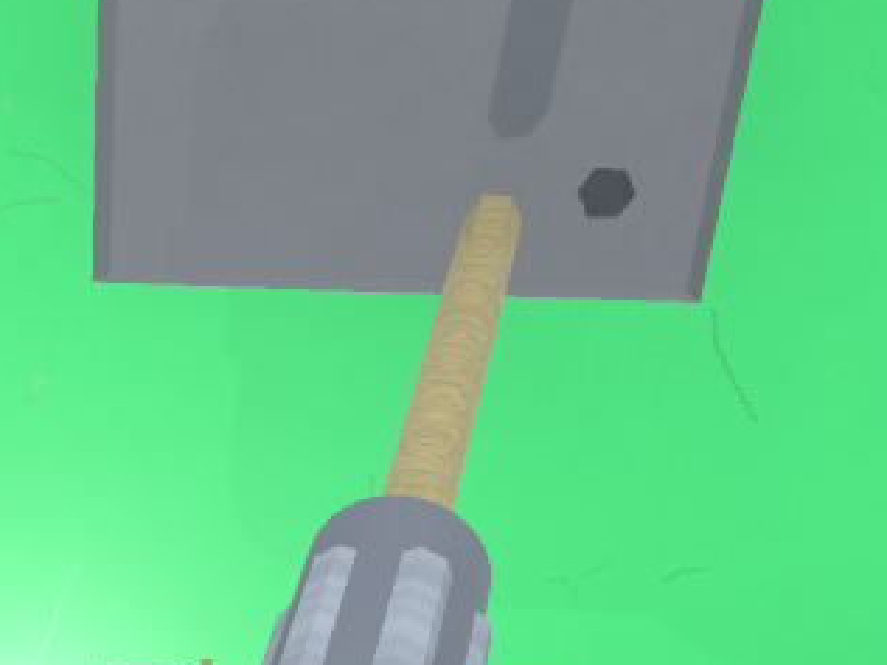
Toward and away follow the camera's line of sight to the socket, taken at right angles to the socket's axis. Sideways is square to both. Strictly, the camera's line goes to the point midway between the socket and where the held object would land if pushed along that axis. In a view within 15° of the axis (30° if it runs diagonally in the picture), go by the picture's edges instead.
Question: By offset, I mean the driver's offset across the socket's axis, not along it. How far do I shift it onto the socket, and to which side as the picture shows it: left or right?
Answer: 9.8 mm to the right
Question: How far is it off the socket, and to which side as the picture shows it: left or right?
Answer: 9.8 mm to the left
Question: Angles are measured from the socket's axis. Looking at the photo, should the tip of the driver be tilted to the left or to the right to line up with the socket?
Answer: To the left.
